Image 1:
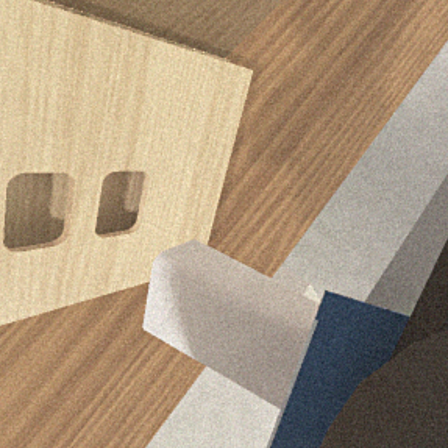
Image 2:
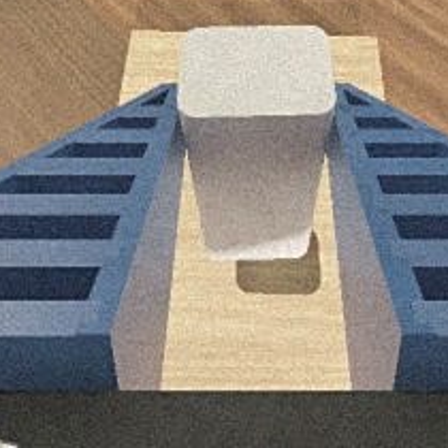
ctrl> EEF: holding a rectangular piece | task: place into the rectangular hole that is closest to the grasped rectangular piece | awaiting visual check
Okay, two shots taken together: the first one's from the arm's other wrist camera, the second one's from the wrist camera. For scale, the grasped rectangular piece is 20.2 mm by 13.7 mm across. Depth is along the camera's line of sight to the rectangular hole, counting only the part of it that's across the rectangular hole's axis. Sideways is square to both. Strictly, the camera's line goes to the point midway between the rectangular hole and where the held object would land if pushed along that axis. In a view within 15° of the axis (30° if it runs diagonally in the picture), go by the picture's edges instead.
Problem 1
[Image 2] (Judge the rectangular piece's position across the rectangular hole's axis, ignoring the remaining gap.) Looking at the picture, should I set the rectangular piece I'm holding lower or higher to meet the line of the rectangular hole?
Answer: higher
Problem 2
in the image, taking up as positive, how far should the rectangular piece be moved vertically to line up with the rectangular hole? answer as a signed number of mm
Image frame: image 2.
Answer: +1.4 mm
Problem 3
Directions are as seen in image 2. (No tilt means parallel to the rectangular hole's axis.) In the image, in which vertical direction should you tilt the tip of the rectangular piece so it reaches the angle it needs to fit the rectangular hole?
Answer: Up
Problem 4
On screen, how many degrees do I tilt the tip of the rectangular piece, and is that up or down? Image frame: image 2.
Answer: 7°, up
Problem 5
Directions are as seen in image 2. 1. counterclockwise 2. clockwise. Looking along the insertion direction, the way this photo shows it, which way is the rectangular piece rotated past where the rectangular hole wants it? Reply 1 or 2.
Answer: 1
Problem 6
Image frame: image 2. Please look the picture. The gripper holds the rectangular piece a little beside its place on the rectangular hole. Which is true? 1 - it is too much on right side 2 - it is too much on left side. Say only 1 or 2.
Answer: 2
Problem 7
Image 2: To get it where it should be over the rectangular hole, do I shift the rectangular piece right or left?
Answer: right
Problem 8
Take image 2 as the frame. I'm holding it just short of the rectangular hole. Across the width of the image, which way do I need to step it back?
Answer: To the right.
